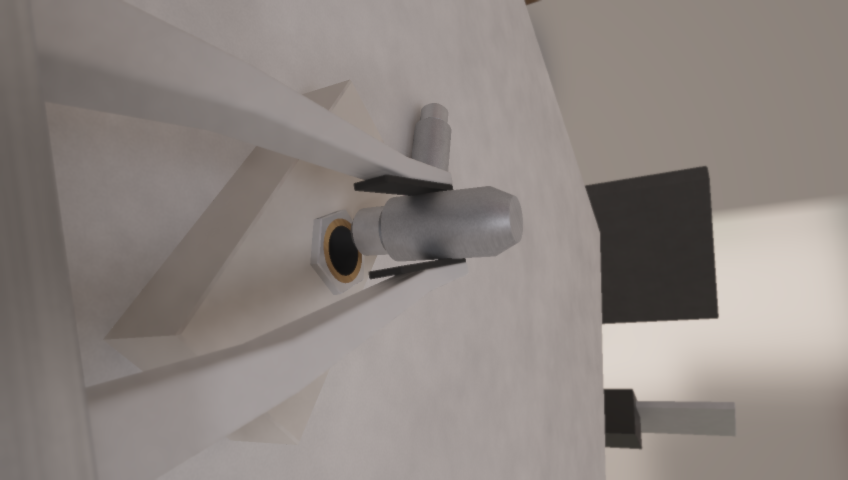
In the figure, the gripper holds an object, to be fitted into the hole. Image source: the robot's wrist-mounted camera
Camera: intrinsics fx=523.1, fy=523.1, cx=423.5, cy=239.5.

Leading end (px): (360, 232)
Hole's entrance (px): (343, 250)
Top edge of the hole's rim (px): (340, 225)
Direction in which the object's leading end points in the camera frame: [-0.89, 0.07, 0.44]
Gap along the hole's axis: 0.0033 m
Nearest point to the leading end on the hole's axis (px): (352, 249)
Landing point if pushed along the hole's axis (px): (351, 233)
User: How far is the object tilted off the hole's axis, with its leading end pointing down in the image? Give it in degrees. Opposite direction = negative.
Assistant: -3
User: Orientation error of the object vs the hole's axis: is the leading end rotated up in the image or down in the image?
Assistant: Up
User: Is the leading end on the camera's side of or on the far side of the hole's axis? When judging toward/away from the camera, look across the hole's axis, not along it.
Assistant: Far side
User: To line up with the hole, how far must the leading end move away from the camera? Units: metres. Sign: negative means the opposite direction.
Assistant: -0.0058
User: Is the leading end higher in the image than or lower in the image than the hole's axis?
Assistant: Higher
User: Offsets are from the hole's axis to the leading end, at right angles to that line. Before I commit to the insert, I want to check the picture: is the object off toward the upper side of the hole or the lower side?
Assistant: It's off toward the upper side in the picture.
